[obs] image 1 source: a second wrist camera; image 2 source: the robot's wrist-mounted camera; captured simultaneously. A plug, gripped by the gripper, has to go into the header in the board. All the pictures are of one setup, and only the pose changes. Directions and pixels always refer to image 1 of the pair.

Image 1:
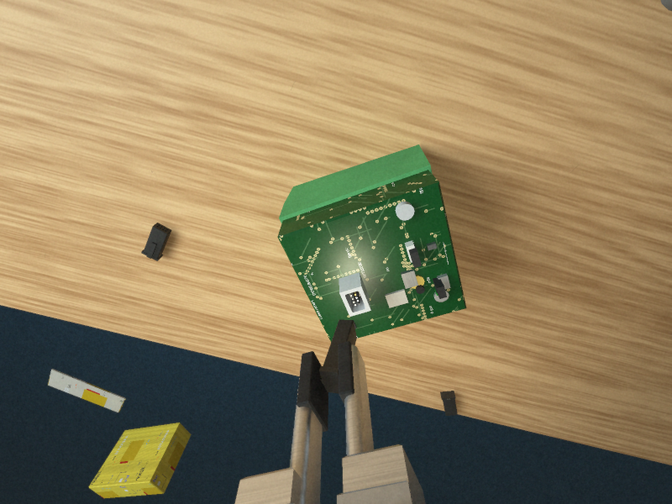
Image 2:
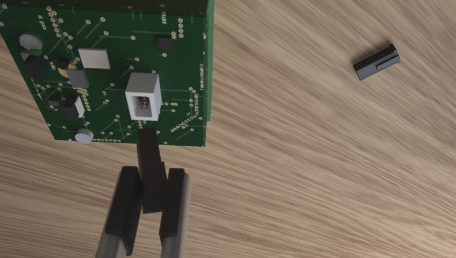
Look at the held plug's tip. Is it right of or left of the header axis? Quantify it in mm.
Left, 4 mm

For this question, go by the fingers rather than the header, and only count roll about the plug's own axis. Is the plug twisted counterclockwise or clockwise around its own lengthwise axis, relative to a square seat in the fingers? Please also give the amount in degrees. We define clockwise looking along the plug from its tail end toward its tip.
Clockwise, 10 degrees

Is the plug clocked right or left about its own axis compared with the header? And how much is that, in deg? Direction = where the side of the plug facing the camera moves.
Right, 10 degrees

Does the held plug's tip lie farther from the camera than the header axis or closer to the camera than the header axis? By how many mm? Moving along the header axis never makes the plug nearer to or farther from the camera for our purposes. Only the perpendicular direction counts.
Farther, 1 mm
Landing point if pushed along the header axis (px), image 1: x=346, y=305
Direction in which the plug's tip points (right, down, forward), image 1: [0.26, -0.55, 0.80]

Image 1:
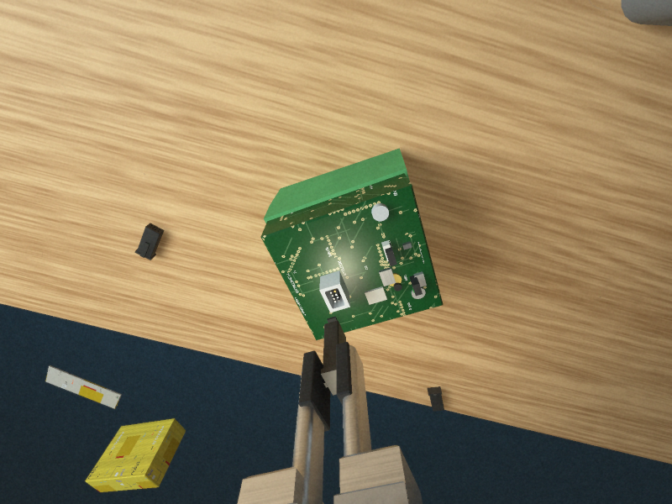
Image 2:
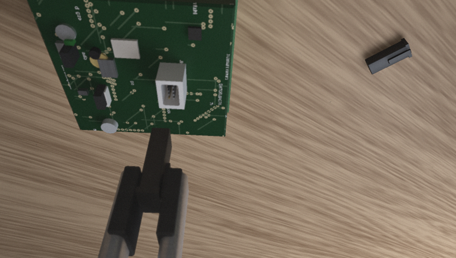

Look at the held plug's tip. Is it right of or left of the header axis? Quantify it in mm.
0 mm

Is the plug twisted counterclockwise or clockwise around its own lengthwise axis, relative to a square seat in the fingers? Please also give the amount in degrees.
0 degrees

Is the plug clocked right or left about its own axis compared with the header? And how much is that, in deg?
0 degrees

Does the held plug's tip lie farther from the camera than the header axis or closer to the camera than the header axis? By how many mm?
0 mm
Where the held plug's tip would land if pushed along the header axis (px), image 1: x=335, y=298
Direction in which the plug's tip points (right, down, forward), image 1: [-0.01, -0.49, 0.87]

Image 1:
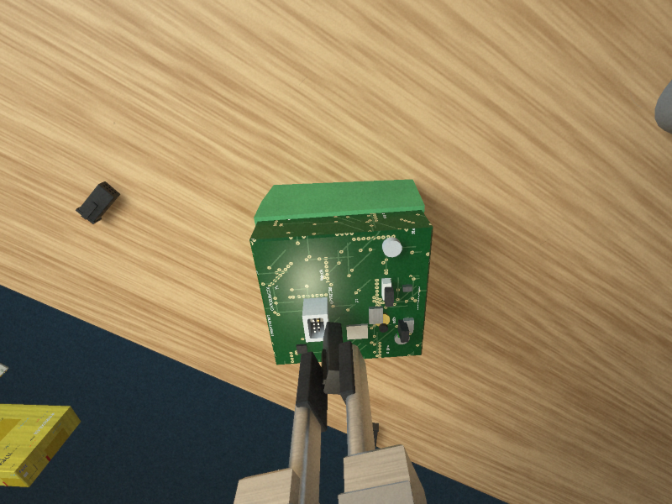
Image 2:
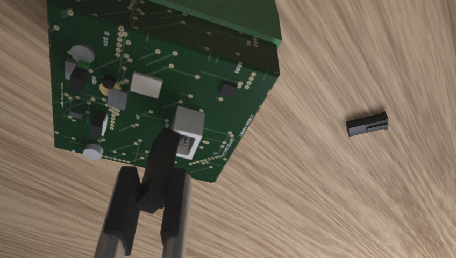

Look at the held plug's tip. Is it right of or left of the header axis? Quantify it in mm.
Right, 7 mm

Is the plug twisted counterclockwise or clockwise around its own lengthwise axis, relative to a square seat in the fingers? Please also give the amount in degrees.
Clockwise, 31 degrees

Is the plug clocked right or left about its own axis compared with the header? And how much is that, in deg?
Right, 14 degrees

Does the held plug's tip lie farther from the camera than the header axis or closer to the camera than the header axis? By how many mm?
Farther, 2 mm
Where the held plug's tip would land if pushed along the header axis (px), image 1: x=331, y=331
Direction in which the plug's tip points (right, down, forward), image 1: [-0.05, -0.48, 0.87]

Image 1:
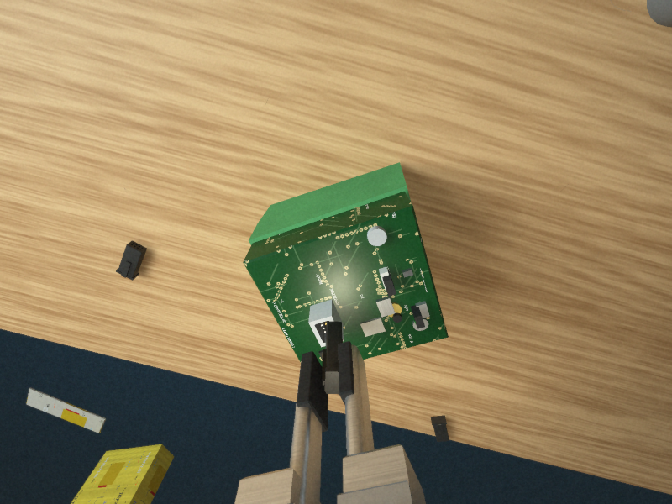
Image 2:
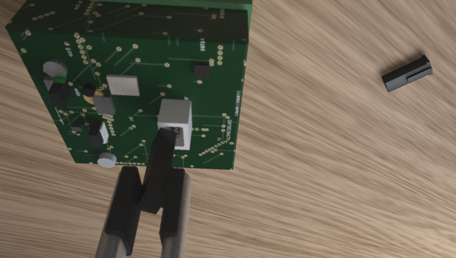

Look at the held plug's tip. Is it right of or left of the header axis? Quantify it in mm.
Right, 3 mm

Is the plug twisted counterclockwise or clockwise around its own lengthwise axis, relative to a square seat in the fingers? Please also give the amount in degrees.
Clockwise, 23 degrees

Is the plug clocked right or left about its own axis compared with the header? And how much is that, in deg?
Right, 23 degrees

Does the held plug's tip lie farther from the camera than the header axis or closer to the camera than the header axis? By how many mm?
Closer, 2 mm
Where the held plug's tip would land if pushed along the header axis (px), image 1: x=333, y=329
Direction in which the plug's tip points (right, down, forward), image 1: [-0.02, -0.51, 0.86]
